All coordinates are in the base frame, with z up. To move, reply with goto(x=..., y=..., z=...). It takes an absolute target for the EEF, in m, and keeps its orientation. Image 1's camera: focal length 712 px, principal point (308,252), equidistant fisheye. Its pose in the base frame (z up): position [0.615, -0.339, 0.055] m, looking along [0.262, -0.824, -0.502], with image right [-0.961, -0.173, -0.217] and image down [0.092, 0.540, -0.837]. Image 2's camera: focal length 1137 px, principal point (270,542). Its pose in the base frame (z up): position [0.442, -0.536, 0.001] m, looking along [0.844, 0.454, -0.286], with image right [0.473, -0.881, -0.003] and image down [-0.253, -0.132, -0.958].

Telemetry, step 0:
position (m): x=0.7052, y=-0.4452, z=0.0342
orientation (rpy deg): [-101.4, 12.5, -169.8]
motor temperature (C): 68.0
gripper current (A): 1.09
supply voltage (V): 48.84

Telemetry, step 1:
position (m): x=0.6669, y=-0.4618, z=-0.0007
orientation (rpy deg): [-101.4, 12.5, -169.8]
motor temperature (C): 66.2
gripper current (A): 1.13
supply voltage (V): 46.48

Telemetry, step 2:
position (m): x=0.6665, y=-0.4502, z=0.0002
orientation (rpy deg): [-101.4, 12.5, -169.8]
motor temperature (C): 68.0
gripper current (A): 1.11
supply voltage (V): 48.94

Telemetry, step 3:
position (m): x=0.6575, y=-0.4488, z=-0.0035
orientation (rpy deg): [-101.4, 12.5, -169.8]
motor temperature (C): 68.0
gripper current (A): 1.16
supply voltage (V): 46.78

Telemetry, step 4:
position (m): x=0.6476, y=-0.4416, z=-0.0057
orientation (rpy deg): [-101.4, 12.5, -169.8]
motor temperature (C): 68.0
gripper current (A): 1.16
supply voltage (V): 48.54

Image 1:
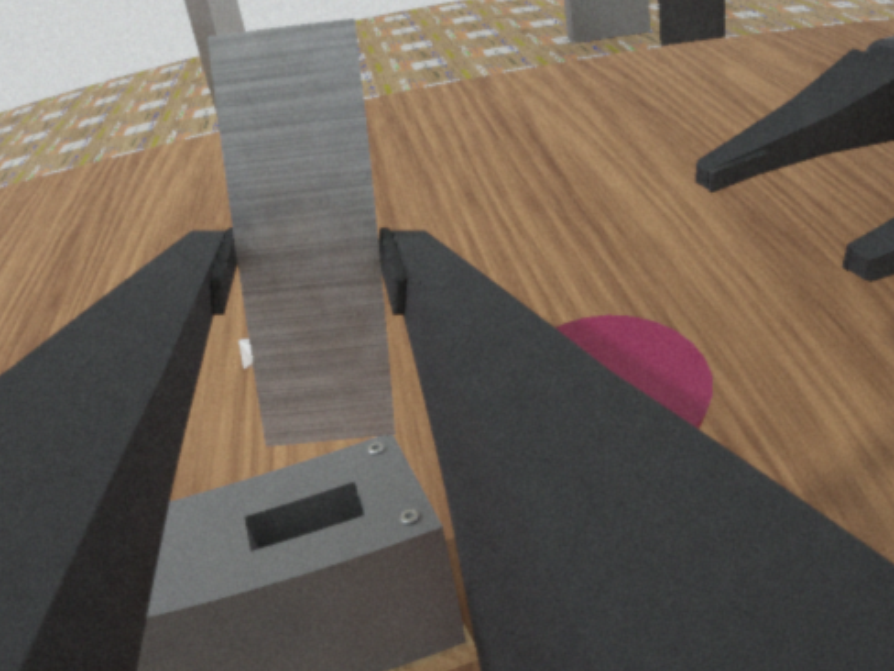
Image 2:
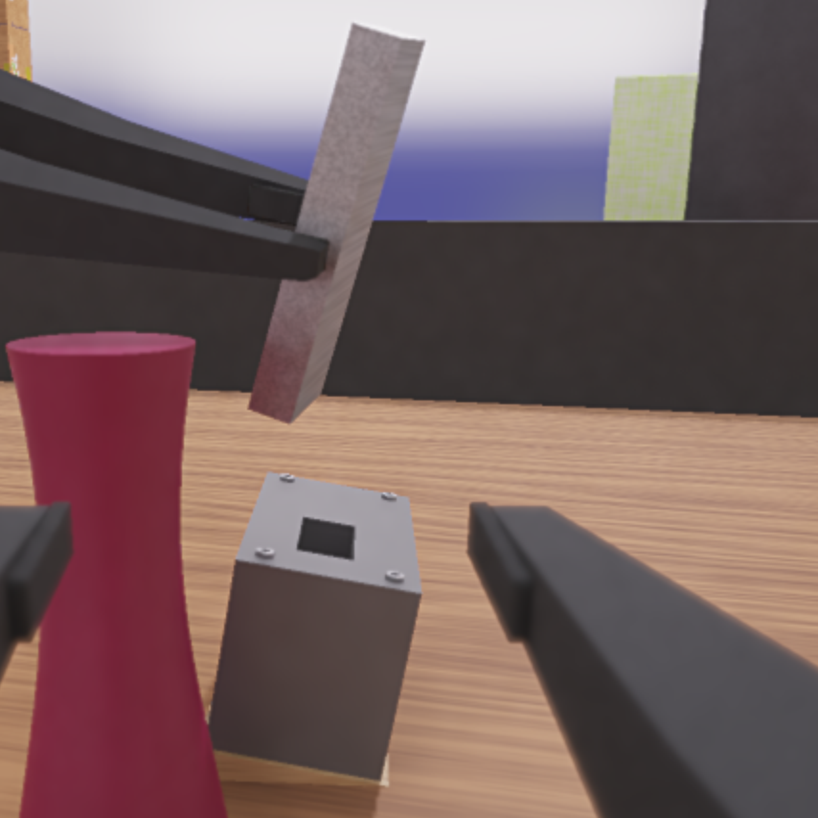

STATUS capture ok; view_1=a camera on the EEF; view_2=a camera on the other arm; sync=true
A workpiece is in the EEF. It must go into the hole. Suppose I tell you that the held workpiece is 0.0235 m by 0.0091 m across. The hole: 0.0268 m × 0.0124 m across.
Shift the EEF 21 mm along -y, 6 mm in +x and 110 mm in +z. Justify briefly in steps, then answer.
Now at x=0.6476, y=-0.4416, z=-0.0057
Move by x=0.0060, y=-0.0210, z=0.1100
x: 0.6476 + 0.0060 = 0.6536
y: -0.4416 - 0.0210 = -0.4626
z: -0.0057 + 0.1100 = 0.1043
Final answer: goto(x=0.6536, y=-0.4626, z=0.1043)
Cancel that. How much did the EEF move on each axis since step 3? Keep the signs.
x=-0.0099, y=0.0072, z=-0.0022
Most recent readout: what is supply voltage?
48.54 V
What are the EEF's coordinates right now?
x=0.6476, y=-0.4416, z=-0.0057
